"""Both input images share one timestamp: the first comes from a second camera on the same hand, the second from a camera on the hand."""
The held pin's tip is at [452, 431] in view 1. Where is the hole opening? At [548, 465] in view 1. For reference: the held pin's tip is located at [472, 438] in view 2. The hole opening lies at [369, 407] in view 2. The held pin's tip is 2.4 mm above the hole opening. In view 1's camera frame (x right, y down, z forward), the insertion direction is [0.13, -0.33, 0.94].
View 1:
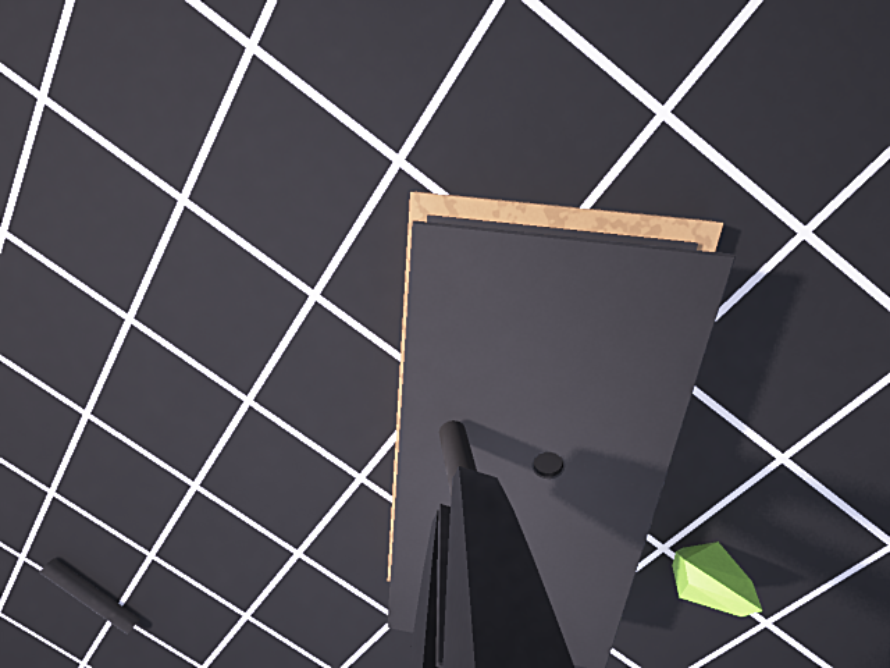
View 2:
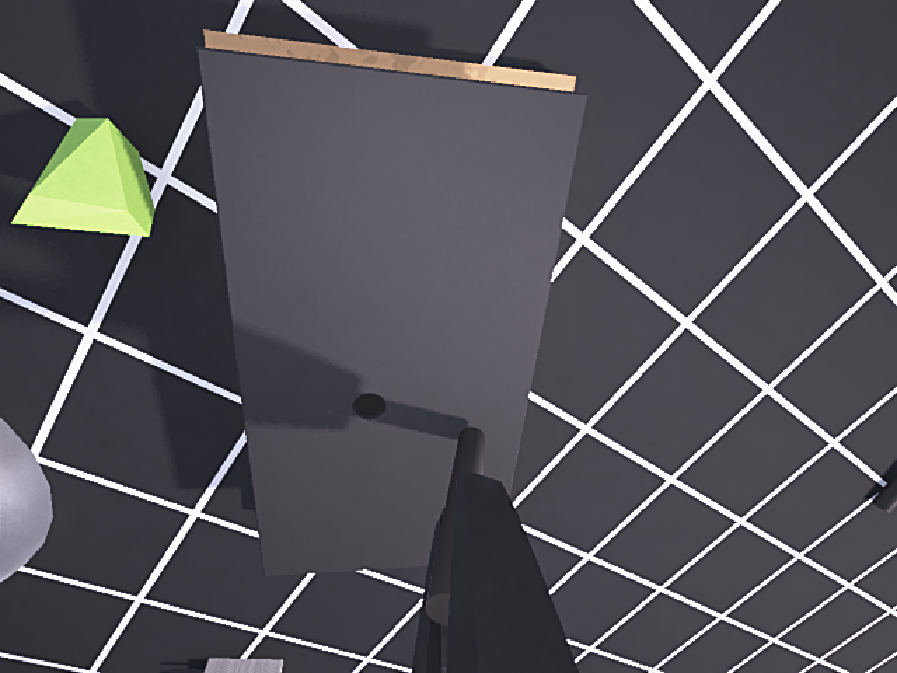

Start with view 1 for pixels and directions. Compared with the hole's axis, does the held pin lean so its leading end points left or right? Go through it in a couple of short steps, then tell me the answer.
Leading end at [452, 431]
10 mm back along its center line: [459, 463]
If it were straight, that would be at [446, 459]
The difference has a component of 13.2 px right
At about 5.1 px/mm, that's 13.2 / 5.1 = 2.6 mm
Its tail end leans asin(2.6 / 10) = 15° that way, so its leading end points left
=> Left
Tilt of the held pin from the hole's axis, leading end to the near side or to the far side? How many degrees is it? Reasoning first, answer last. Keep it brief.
Leading end at [452, 431]
10 mm back along its center line: [459, 463]
If it were straight, that would be at [446, 459]
The difference has a component of 4.4 px to the far side
At about 4.36 px/mm, that's 4.4 / 4.36 = 1.0 mm
Its tail end leans asin(1.0 / 10) = 6° that way, so its leading end points to the near side
=> 6 degrees to the near side
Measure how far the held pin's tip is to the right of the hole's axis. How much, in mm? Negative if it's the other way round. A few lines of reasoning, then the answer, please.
Leading end at [452, 431], hole at [548, 465]
Gap along the axis ≈ 2.4 mm
Pushed straight in, it lands at [453, 425]
Its miss has a component of 95.9 px left
Scale that way ≈ 4.55 px/mm
Offset = 95.9 / 4.55 = 21.1 mm
=> -21.1
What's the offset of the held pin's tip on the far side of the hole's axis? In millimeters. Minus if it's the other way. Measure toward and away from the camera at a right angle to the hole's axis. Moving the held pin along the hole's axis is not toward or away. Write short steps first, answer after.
View 1: leading end at [452, 431], hole at [548, 465]
View 2: leading end at [472, 438], hole at [369, 407]
Let g be the gap along the axis, d the offset away from view 1's camera, and s the offset to the right in view 1
s ≈ -21.1 mm
In view 1 it looks -8.6 mm out along the axis: 0.58 g + 0.8 d + 0.14 s = -8.6
In view 2 it looks 6.2 mm out along the axis: 0.56 g - 0.82 d + 0.11 s = 6.2
Solving: g = 2.4 mm, d = -8.8 mm
=> -8.8
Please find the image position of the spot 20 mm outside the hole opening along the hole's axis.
[558, 533]
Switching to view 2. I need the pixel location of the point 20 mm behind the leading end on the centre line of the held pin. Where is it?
[462, 502]
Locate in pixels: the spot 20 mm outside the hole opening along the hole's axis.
[366, 476]
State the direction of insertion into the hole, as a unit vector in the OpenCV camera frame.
[-0.13, -0.42, 0.90]
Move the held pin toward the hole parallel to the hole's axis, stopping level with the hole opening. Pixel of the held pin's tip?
[470, 431]
